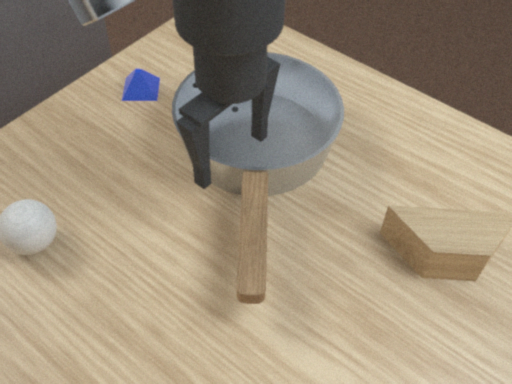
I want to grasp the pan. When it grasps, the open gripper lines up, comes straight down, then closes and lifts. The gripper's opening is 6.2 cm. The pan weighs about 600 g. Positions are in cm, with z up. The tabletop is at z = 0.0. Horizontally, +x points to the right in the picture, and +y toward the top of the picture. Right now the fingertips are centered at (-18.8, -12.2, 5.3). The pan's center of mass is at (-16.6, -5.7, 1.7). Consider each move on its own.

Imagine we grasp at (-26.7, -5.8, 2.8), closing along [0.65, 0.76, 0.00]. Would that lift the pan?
No

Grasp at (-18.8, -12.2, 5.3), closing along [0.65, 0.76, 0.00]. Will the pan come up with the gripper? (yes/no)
no
